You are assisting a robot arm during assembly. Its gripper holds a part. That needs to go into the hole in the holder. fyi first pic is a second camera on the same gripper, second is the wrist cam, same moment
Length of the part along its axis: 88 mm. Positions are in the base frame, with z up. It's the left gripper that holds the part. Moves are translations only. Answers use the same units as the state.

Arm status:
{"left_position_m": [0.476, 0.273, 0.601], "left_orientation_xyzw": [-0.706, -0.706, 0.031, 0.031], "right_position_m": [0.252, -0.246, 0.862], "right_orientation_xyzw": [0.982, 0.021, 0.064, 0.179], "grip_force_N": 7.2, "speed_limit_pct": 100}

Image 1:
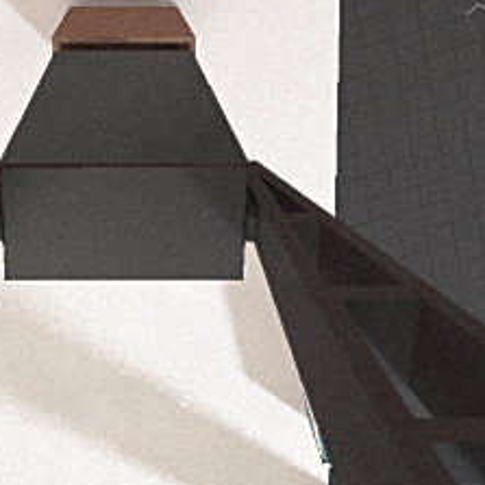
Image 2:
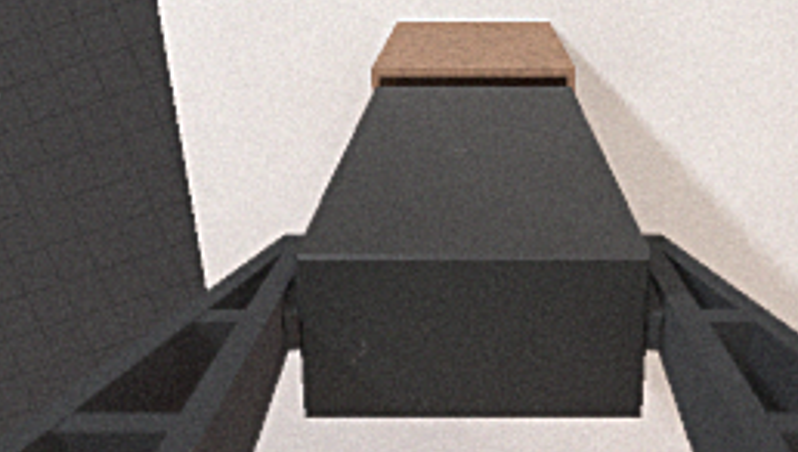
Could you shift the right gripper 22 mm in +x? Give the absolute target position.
[0.274, -0.246, 0.862]
